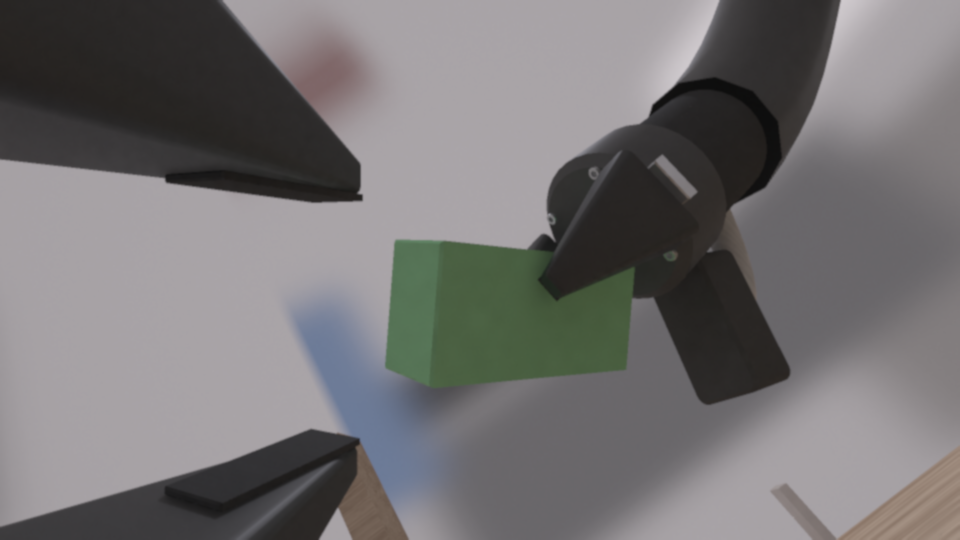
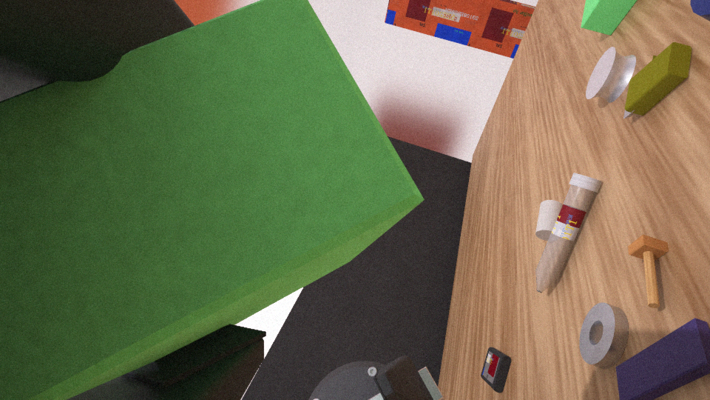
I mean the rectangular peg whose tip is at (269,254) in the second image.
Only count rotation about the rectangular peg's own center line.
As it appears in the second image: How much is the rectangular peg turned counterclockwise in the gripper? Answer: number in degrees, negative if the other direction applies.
28

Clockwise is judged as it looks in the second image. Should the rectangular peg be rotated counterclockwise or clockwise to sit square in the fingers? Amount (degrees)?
Clockwise, 28°
